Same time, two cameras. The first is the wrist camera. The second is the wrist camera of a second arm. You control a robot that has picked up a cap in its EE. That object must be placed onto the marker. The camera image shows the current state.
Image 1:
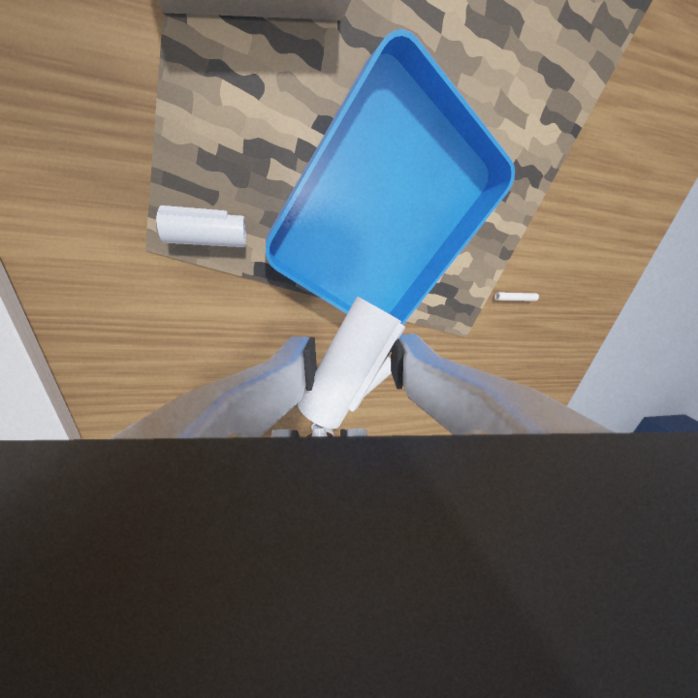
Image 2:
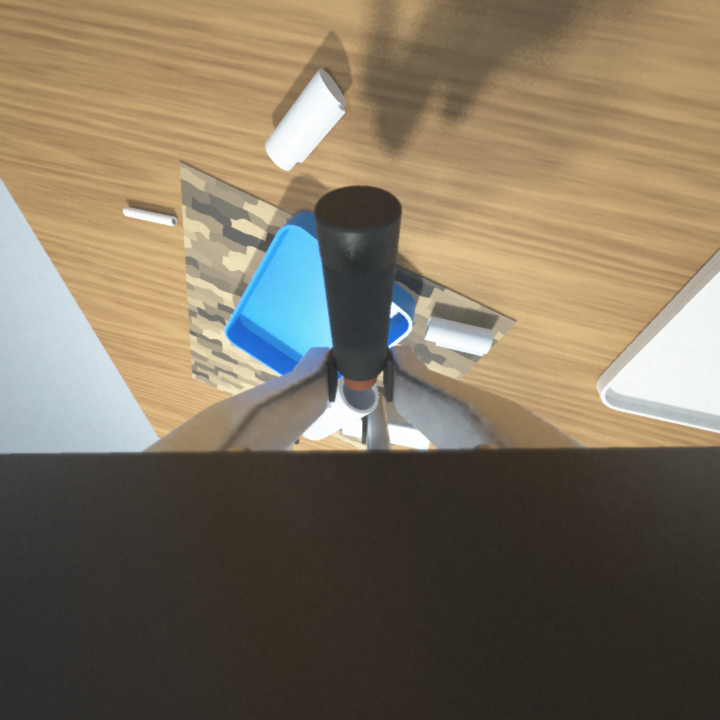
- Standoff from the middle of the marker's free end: 5.9 mm
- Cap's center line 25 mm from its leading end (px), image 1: (347, 364)
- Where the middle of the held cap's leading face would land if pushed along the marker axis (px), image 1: (319, 426)
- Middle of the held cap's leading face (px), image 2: (359, 391)
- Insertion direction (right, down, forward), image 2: [-0.03, -0.58, -0.81]
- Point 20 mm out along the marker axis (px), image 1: (315, 384)
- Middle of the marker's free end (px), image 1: (318, 426)
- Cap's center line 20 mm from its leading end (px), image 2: (339, 405)
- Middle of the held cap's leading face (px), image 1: (318, 414)

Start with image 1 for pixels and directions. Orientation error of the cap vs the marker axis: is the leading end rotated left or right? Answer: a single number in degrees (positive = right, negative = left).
-31
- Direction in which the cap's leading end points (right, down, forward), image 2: [0.49, -0.41, -0.77]

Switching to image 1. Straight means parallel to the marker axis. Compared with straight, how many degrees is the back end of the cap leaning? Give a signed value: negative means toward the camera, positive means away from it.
+3°

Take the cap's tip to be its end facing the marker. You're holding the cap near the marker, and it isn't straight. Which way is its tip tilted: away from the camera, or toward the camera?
toward
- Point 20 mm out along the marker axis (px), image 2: (360, 406)
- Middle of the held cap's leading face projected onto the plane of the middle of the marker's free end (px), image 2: (359, 384)
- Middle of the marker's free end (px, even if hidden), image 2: (360, 384)

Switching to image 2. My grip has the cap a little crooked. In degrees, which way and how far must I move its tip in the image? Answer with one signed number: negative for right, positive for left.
31°
